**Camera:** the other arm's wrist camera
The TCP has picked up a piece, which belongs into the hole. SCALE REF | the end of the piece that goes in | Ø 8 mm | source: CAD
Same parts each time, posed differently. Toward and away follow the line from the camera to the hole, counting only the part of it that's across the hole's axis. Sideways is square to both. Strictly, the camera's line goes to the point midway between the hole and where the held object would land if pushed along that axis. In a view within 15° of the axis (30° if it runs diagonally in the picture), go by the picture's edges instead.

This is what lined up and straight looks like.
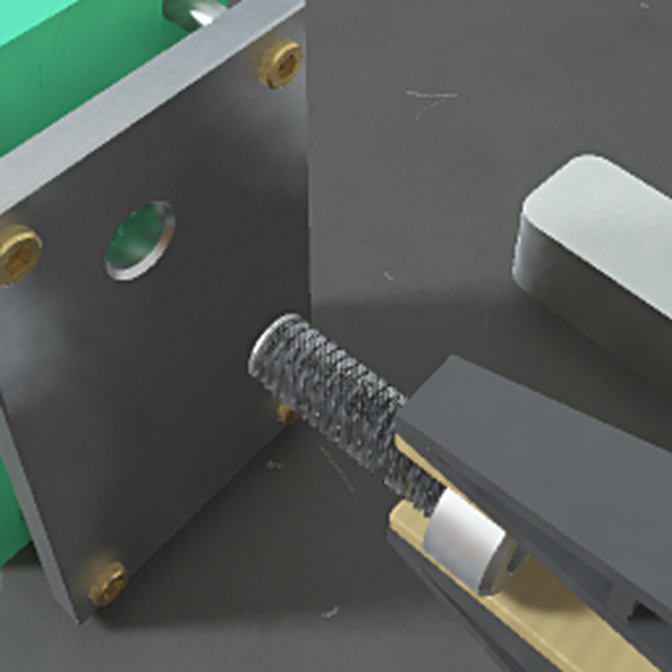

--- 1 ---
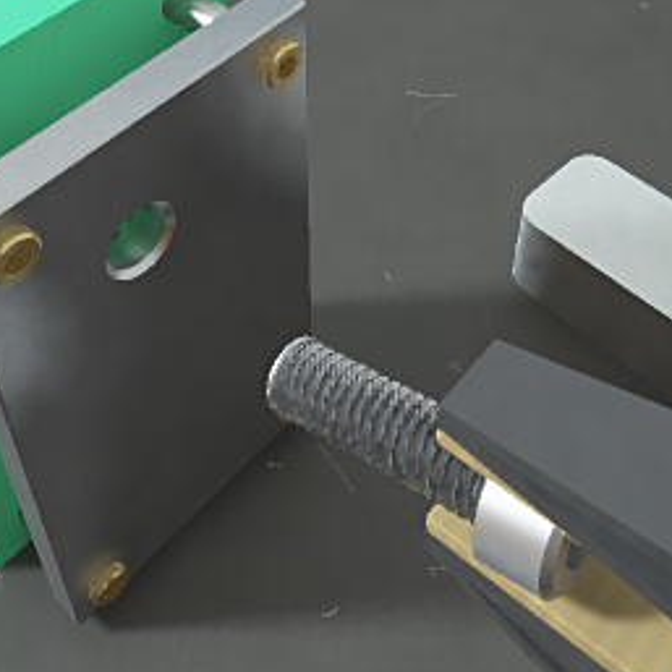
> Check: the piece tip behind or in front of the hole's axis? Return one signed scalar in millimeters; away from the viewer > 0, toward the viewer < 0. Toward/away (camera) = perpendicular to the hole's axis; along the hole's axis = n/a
-4
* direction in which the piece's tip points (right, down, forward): [-0.77, -0.26, 0.59]

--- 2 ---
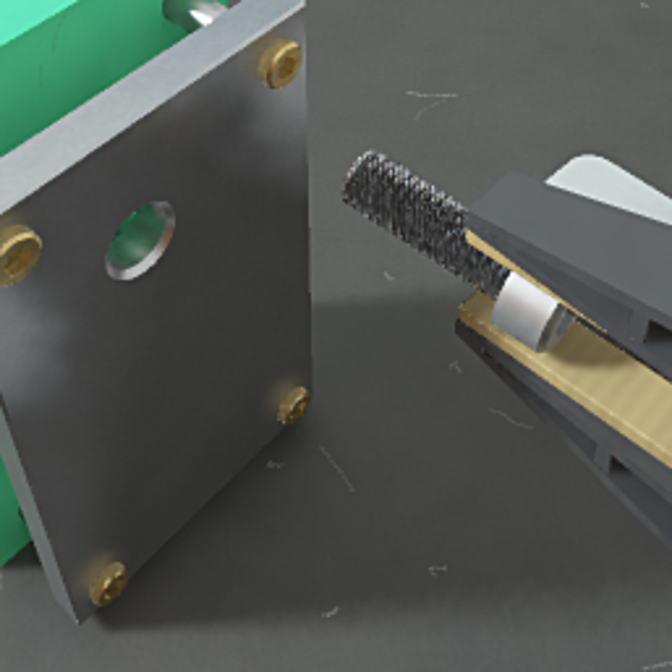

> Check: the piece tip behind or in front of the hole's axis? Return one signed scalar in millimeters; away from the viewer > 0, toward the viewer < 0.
21
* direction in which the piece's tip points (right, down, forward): [-0.77, -0.47, 0.44]

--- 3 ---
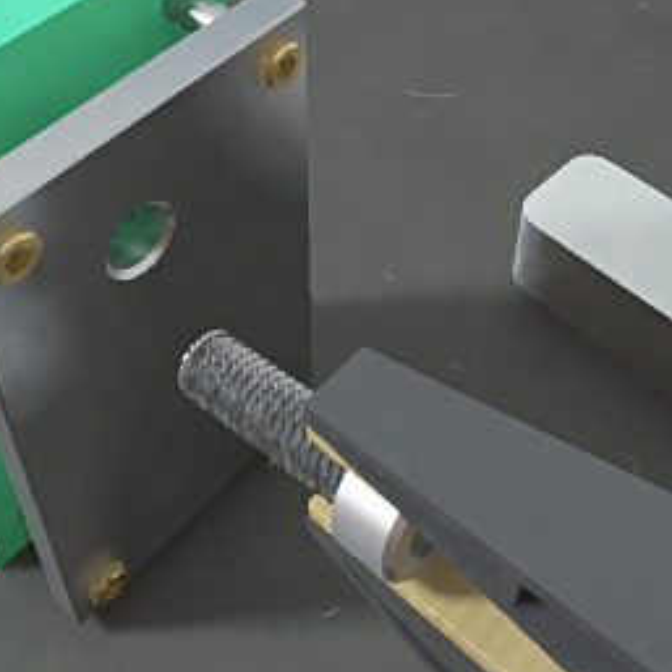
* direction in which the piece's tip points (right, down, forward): [-0.72, -0.32, 0.62]

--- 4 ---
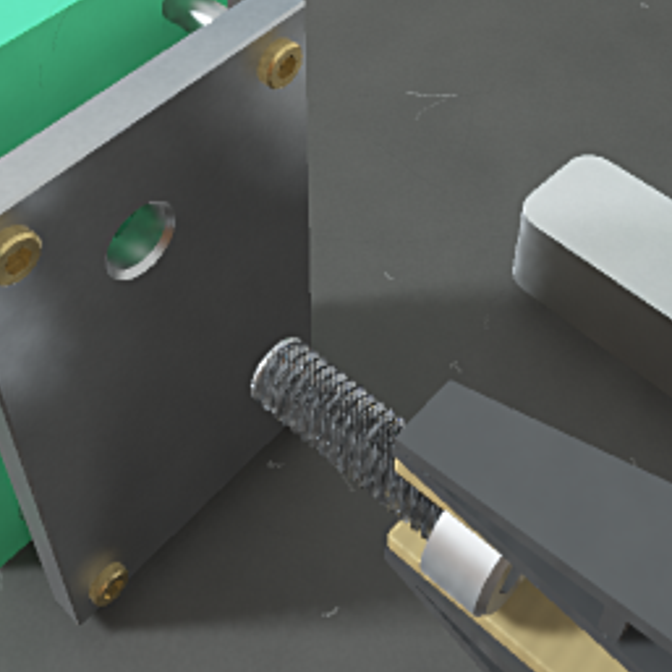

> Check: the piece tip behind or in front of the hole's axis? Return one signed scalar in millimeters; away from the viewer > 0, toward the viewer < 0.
4
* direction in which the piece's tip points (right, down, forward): [-0.73, -0.44, 0.52]

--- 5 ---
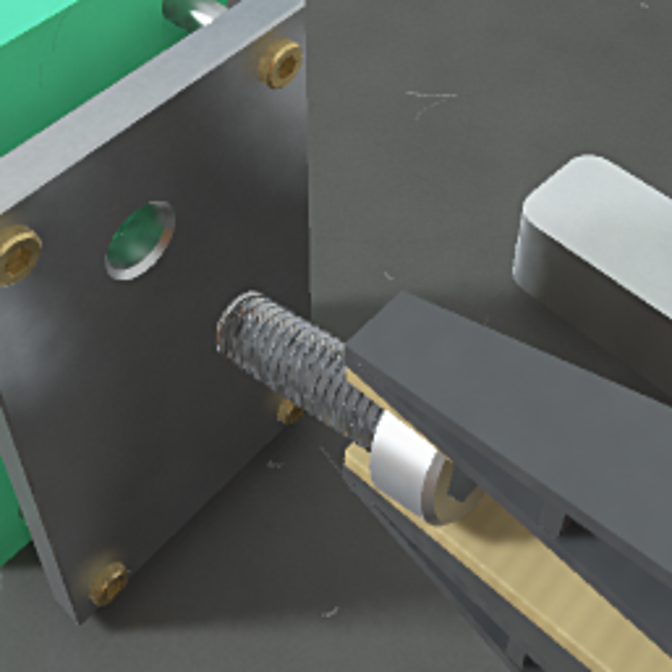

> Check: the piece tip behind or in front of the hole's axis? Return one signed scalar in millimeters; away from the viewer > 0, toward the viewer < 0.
4
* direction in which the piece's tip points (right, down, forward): [-0.71, -0.28, 0.65]
